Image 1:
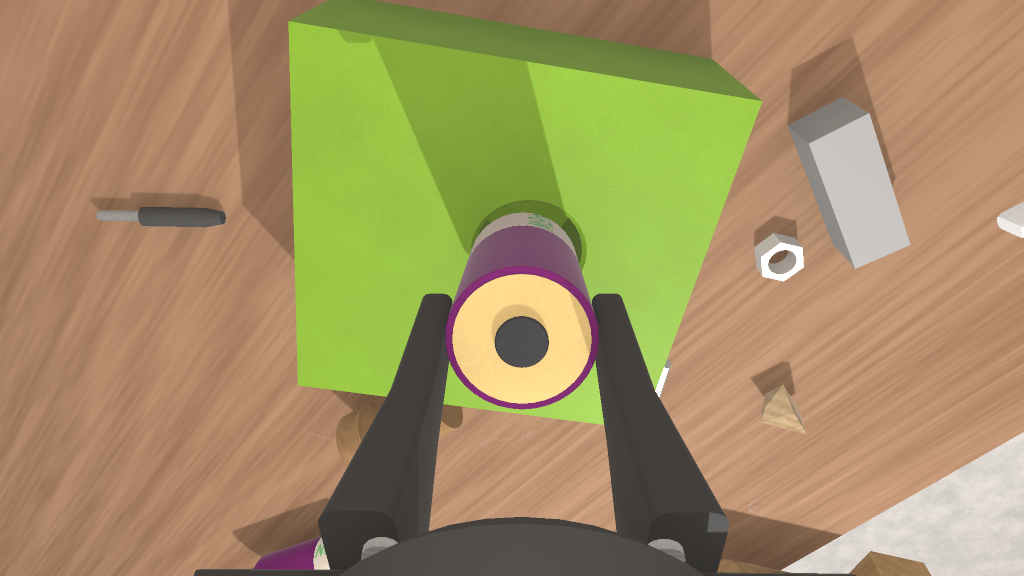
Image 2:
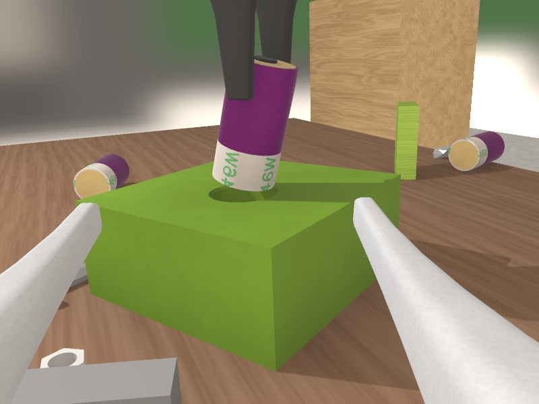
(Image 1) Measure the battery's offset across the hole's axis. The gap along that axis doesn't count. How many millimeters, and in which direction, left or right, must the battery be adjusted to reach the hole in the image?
1.8 mm, right

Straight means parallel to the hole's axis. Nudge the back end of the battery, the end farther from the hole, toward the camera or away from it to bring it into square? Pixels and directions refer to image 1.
Away from it

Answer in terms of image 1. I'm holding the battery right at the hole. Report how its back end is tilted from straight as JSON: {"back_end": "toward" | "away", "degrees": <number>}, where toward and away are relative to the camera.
{"back_end": "toward", "degrees": 15}
